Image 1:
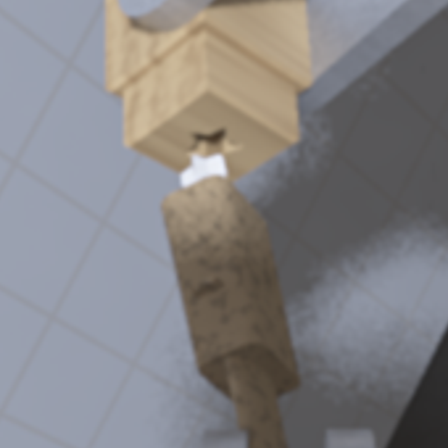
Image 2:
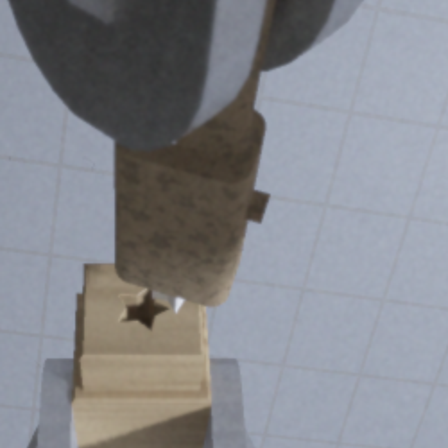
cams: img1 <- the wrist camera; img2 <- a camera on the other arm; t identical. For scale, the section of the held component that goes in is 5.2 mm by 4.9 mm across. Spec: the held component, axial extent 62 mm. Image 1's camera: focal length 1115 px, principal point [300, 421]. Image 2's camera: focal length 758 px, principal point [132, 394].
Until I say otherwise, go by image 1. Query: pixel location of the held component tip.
[204, 168]
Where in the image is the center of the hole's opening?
[212, 145]
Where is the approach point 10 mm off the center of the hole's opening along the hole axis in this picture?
[215, 218]
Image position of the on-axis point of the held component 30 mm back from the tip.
[254, 395]
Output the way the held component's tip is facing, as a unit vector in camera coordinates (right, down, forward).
[-0.21, -0.85, 0.48]
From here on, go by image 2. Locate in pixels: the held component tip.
[175, 292]
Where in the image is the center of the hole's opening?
[141, 307]
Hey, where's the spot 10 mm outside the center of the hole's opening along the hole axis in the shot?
[142, 254]
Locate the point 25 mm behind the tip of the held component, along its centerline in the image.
[188, 154]
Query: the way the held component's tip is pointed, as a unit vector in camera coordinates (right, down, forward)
[0.01, 0.32, 0.95]
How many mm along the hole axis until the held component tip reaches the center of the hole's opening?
6 mm
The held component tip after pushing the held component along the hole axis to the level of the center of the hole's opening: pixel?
[172, 324]
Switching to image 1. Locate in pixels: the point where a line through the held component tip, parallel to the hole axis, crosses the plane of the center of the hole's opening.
[202, 122]
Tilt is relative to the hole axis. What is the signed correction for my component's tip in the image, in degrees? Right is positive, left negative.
8°
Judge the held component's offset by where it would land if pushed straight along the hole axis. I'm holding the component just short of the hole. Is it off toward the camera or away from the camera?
It's off toward the camera.
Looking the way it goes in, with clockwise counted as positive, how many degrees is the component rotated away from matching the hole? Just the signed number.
+19
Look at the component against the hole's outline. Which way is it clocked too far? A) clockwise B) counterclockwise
A
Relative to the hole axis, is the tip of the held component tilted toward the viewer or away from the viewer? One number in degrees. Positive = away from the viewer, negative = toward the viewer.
+7
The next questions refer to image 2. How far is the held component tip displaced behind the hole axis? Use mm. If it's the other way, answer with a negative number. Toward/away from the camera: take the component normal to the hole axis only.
-2
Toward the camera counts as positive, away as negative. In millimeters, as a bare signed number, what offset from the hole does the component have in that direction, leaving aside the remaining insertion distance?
2
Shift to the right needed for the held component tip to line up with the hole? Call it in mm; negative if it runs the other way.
-4
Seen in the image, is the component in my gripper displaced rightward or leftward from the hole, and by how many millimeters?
Rightward, 4 mm
